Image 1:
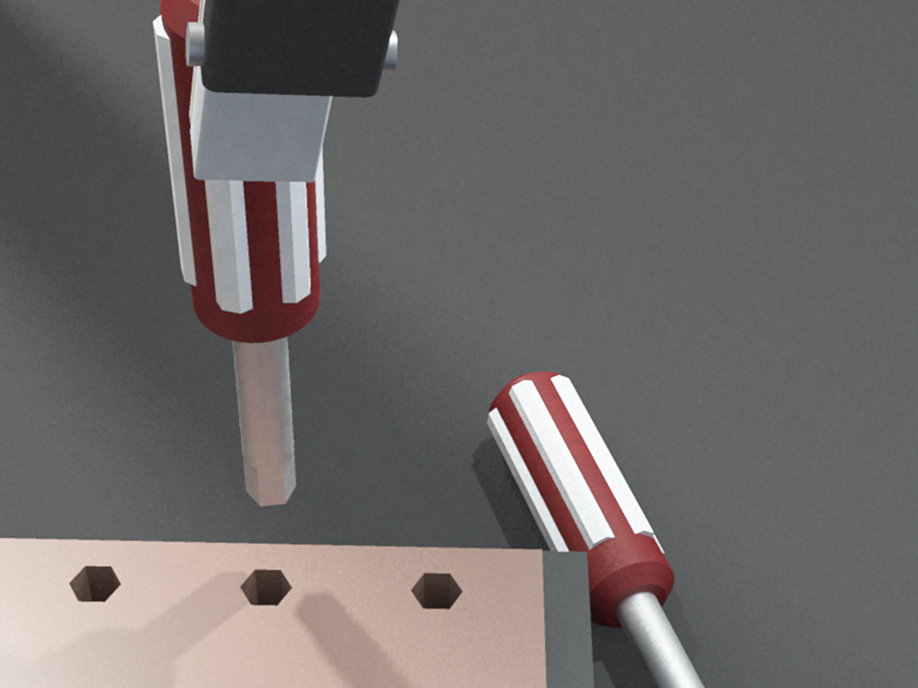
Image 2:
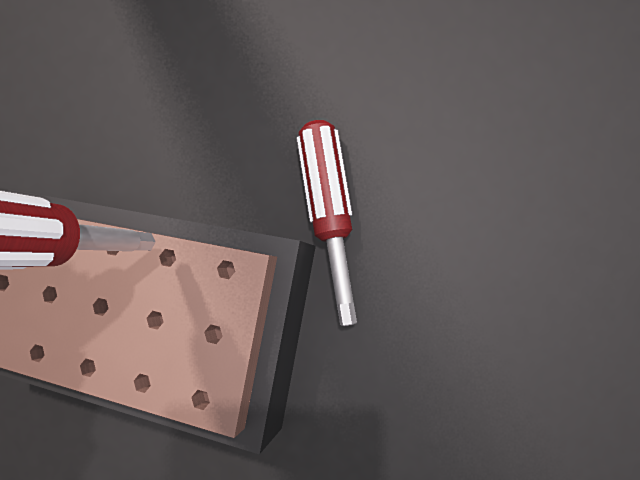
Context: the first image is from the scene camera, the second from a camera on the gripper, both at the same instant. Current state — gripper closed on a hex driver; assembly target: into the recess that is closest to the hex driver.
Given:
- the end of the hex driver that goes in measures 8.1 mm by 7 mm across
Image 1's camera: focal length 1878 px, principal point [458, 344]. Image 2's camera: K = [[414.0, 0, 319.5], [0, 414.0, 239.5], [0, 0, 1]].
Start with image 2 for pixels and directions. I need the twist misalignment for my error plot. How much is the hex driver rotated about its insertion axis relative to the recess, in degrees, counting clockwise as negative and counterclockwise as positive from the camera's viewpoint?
10°
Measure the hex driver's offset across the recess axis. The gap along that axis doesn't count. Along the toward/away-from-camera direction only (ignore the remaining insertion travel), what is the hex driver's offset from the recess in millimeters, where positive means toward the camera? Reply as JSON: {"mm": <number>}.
{"mm": 1.7}
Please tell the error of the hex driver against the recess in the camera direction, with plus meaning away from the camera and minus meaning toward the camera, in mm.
-1.7 mm
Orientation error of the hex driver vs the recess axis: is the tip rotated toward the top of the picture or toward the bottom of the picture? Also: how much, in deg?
Up, 2°
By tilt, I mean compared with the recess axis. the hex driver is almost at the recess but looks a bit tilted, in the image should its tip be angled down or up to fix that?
its tip should be angled down.
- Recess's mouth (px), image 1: [266, 587]
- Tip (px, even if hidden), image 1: [271, 490]
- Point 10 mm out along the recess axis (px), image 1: [263, 548]
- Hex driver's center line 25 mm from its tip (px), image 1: [263, 386]
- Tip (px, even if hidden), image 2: [147, 241]
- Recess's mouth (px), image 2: [167, 257]
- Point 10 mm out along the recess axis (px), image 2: [153, 256]
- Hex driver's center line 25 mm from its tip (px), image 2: [101, 238]
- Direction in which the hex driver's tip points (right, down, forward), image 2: [0.22, 0.05, 0.97]
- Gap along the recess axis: 17.8 mm
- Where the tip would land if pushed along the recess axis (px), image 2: [172, 245]
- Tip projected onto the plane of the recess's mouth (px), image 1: [276, 560]
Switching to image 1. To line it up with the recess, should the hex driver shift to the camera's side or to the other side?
the camera's side
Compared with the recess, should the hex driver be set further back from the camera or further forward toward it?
Further forward
